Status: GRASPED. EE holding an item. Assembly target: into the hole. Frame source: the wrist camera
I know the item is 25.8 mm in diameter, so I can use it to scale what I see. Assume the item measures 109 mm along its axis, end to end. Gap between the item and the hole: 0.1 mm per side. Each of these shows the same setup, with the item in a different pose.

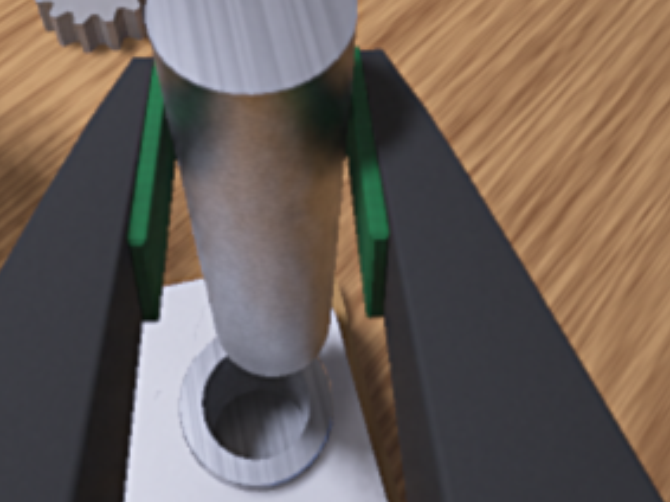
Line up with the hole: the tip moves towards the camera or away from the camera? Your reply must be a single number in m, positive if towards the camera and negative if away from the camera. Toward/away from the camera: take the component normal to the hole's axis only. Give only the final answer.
+0.0081
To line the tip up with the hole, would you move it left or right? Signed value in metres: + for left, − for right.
+0.0056
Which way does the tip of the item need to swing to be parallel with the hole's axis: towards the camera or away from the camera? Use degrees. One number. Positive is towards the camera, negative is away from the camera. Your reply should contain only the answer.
+3.3
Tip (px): (272, 315)
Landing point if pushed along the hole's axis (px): (275, 364)

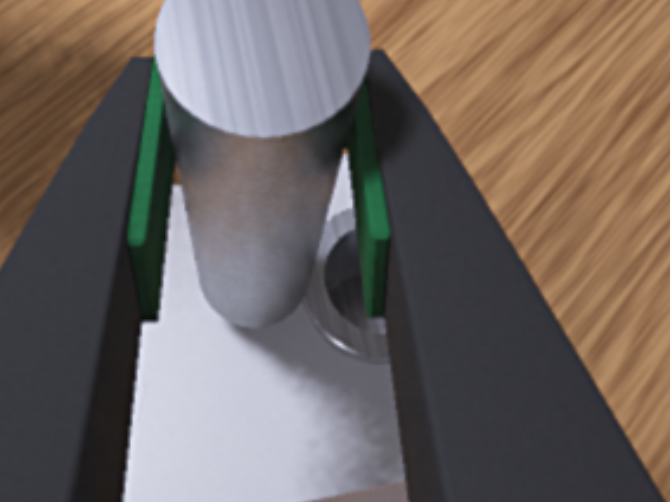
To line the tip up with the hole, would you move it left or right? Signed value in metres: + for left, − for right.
-0.0288
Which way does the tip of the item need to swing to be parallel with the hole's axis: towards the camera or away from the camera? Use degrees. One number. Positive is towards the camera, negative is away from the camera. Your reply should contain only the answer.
+7.4
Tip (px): (254, 268)
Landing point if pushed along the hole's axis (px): (255, 278)

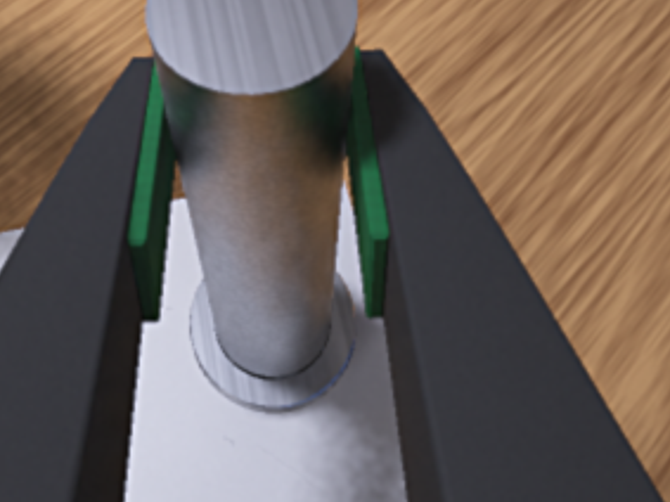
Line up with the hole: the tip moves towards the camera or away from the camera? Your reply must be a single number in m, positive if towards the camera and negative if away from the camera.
0.0000
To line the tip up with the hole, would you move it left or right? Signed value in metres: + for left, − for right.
0.0000
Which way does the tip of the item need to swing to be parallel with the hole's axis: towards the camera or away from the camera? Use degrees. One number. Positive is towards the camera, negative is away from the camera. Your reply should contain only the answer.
0.0
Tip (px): (272, 315)
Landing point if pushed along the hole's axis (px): (272, 318)

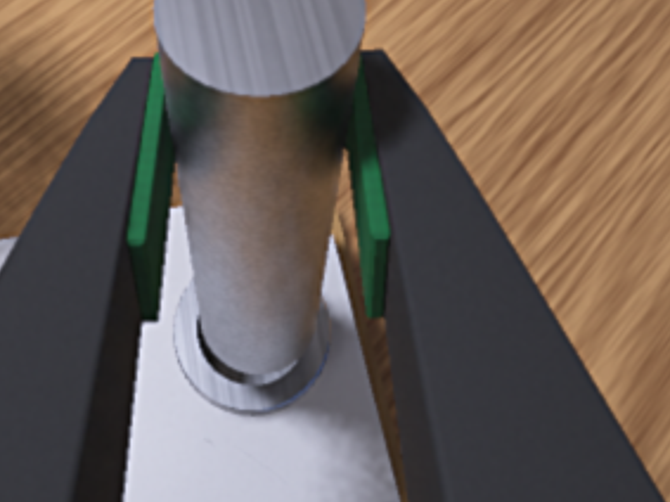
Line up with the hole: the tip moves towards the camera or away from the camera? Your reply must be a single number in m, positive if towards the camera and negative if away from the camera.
-0.0016
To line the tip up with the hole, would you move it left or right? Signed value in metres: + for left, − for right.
+0.0018
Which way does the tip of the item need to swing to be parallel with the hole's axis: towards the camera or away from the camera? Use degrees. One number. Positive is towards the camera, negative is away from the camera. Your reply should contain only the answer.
-1.2
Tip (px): (258, 313)
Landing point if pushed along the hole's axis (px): (259, 332)
